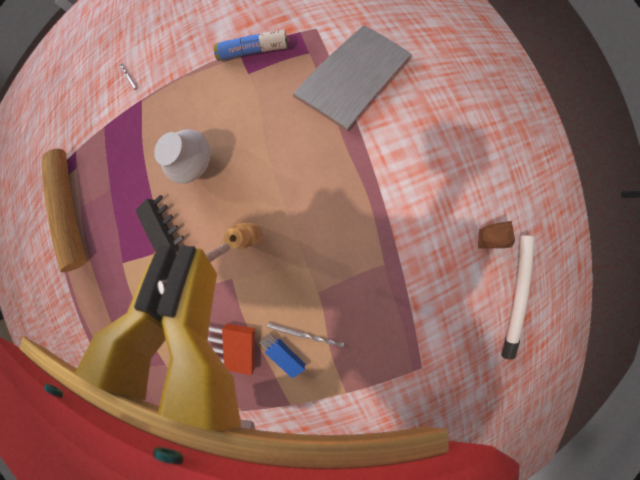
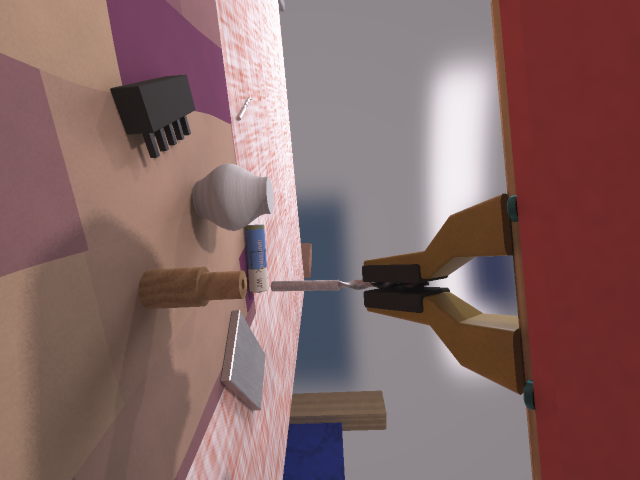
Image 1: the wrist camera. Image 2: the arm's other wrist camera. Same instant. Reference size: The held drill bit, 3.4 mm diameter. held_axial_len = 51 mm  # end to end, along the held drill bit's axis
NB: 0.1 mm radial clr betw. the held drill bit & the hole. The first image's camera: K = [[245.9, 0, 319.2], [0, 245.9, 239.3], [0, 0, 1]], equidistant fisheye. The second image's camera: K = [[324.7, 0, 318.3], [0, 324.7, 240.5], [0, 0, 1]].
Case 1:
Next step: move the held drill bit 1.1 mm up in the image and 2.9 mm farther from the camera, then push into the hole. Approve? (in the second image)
Not yet. Swing the held drill bit's rear end 4.9° farther from the camera, pivoting on its leading end. Then make that move, and guide it straight in.
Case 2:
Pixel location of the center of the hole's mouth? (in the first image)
x=232, y=238
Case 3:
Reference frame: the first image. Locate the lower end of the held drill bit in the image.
x=226, y=247
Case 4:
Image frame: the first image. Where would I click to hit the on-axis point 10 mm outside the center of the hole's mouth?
x=225, y=240
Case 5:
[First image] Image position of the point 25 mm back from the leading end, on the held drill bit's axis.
x=202, y=261
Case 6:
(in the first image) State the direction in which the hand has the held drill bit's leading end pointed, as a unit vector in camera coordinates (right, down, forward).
[-0.02, -0.17, 0.99]
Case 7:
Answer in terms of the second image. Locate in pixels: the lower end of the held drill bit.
x=271, y=286
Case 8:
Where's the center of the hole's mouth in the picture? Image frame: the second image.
x=243, y=284
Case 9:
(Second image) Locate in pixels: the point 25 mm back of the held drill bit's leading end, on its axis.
x=346, y=284
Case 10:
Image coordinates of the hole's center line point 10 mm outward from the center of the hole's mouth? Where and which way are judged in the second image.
x=271, y=283
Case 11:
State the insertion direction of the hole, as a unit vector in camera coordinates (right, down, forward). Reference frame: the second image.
[-1.00, 0.05, 0.04]
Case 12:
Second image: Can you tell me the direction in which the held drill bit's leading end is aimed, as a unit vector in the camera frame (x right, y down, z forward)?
[-0.99, 0.04, 0.13]
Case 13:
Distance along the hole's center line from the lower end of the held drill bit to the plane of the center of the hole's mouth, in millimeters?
10.6 mm
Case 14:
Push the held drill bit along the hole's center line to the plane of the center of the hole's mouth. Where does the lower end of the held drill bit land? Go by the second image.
x=240, y=287
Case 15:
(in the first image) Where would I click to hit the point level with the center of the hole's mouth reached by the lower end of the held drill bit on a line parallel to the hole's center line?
x=234, y=244
